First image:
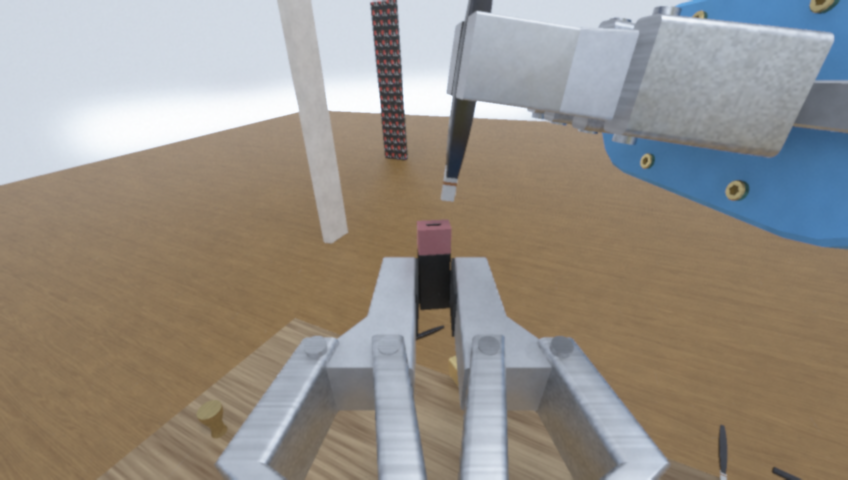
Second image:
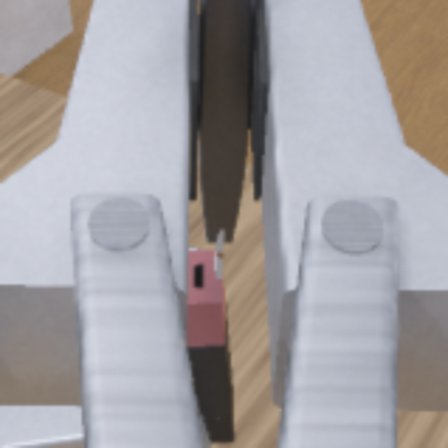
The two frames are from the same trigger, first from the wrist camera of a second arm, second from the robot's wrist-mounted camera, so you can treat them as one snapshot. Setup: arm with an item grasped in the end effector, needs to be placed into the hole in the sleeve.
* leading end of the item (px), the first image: [447, 200]
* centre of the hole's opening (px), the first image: [433, 224]
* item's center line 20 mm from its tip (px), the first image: [460, 124]
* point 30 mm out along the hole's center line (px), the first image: [433, 108]
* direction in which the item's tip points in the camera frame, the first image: [-0.13, 0.91, 0.38]
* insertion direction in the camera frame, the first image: [0.01, 0.88, 0.48]
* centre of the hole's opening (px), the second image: [198, 276]
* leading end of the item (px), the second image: [218, 266]
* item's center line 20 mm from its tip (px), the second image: [222, 155]
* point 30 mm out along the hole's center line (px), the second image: [178, 83]
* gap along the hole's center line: 5.7 mm
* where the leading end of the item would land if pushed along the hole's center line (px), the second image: [221, 300]
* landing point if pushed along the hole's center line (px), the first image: [447, 219]

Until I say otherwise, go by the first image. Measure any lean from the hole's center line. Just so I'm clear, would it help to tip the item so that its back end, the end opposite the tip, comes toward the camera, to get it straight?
Yes

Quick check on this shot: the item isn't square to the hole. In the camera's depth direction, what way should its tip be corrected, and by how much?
Away from the camera, 6°

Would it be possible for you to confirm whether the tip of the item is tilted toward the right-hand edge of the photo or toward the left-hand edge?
It is tilted toward the left-hand edge.

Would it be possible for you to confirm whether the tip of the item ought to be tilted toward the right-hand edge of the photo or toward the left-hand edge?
It ought to be tilted toward the right-hand edge.

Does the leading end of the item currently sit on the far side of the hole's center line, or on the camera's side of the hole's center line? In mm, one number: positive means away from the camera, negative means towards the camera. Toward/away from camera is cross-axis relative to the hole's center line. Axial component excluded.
3.4

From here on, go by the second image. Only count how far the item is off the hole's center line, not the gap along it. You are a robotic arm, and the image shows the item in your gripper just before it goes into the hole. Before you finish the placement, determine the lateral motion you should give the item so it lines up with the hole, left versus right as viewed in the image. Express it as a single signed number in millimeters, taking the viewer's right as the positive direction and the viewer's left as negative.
-2.6 mm

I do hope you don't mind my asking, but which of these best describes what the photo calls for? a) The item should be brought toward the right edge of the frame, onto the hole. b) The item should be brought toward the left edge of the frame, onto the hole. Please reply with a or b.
b
